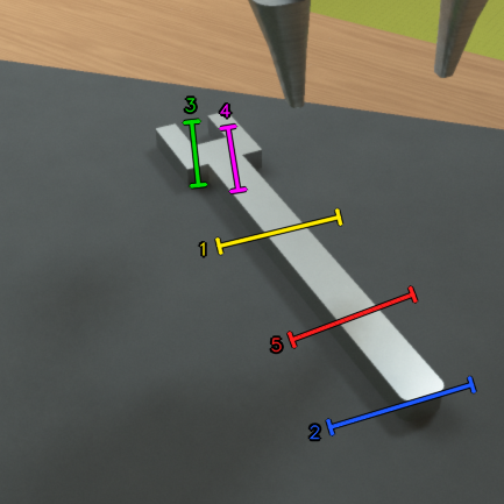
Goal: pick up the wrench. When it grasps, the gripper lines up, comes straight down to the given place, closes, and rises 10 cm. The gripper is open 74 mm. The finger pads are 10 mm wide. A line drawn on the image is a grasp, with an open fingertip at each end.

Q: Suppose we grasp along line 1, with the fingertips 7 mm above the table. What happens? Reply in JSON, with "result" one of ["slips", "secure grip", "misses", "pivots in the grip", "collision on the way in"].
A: {"result": "secure grip"}
